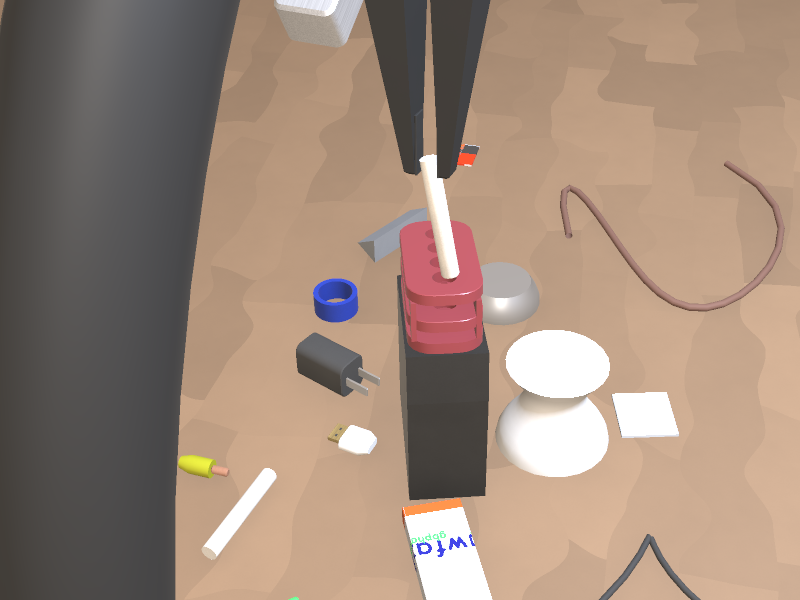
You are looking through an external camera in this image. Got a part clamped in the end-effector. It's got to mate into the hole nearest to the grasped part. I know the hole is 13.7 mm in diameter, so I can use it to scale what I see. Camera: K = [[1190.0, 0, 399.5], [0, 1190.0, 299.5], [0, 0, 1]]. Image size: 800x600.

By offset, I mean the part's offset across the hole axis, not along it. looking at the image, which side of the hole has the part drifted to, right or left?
right

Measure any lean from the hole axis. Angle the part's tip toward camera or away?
away

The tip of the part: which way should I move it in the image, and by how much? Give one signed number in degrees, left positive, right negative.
9°

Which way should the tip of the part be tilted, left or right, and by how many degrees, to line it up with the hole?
Left, 9 degrees
